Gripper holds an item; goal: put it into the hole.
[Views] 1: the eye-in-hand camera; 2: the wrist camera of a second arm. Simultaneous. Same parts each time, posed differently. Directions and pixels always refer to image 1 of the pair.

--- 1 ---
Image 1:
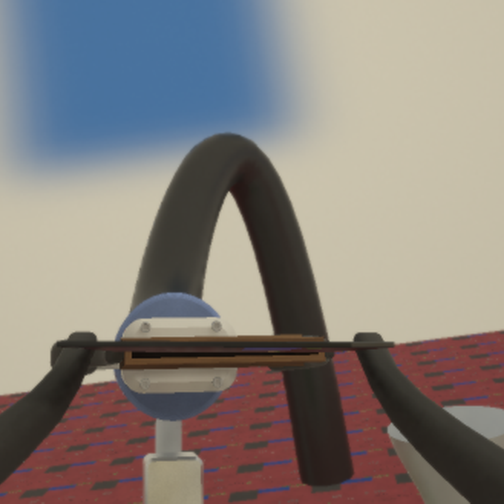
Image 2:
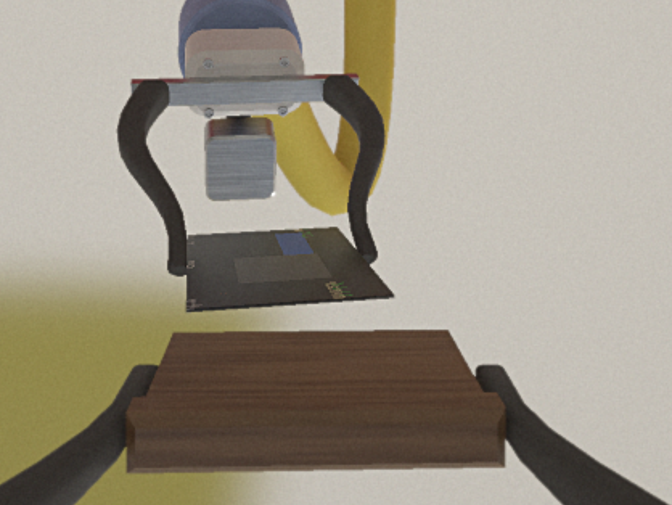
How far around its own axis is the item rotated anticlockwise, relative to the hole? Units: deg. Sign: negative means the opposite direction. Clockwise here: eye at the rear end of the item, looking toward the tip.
-1

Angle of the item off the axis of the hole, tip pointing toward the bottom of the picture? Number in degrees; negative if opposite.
0

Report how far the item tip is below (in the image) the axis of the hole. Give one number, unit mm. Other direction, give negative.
+0.1
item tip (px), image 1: [224, 350]
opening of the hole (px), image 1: [226, 351]

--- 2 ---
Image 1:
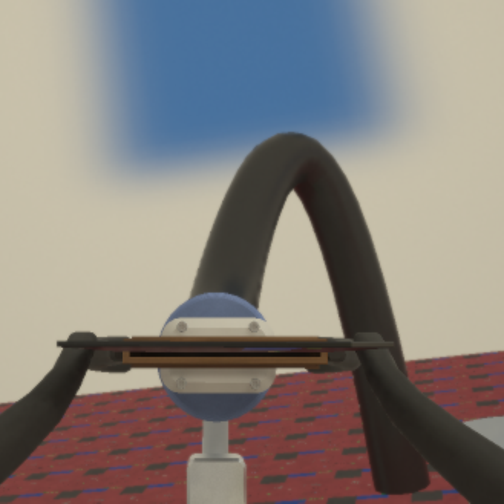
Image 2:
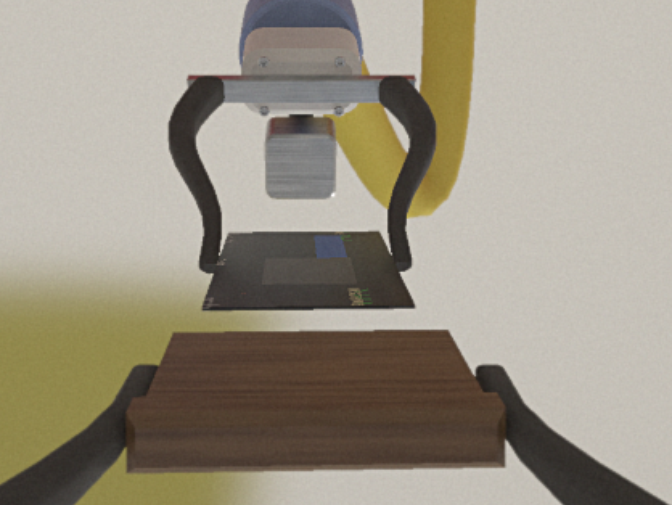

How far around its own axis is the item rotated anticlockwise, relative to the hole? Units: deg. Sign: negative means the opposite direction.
0

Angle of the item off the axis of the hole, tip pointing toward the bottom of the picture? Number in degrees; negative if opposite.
0

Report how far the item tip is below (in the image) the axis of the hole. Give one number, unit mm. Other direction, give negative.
0.0
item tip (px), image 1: [224, 350]
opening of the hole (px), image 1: [224, 351]

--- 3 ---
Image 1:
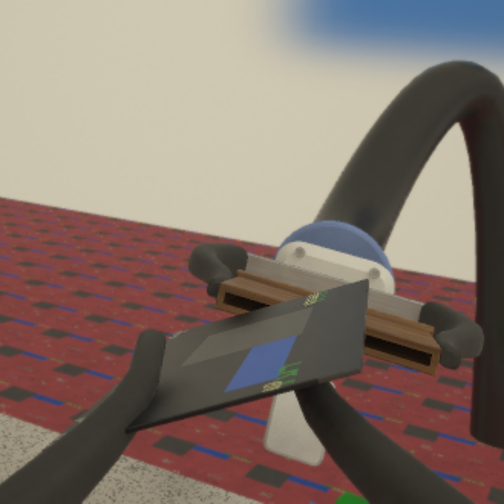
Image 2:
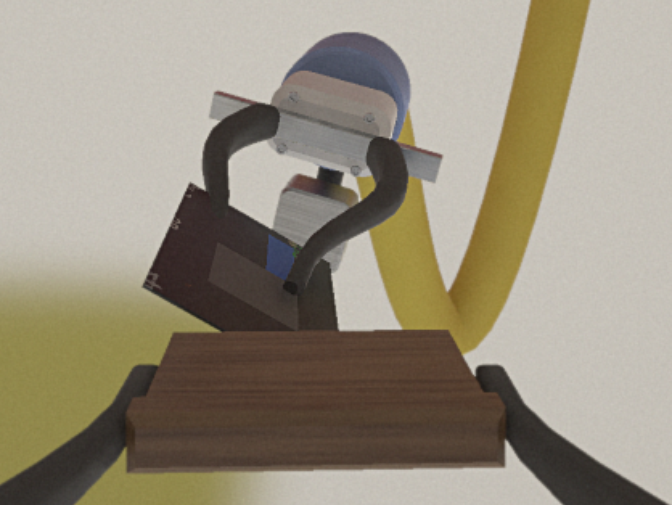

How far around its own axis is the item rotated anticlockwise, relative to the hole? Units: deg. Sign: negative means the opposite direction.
+31

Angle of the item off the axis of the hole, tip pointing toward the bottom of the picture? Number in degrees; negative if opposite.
-6

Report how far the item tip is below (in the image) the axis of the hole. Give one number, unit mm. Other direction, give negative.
-5.5
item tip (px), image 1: [270, 307]
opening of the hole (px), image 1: [324, 327]

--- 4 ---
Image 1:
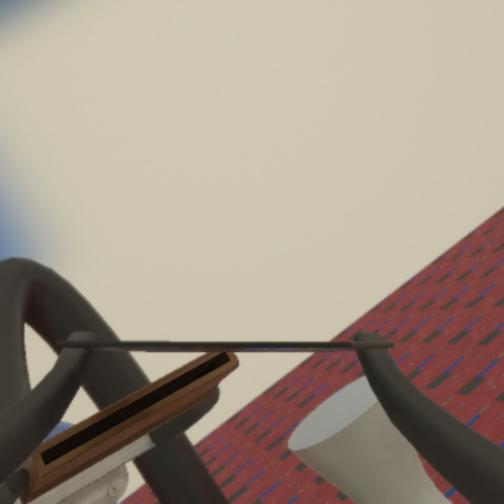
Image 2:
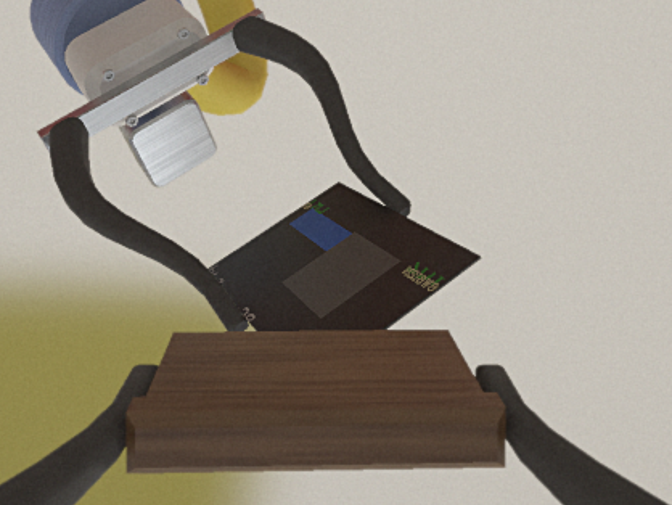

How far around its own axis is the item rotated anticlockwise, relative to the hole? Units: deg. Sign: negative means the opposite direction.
-28

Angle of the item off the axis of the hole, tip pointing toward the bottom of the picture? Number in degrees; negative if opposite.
-14

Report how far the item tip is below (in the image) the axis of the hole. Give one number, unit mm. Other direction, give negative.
-10.7
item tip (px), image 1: [224, 350]
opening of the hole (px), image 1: [141, 404]
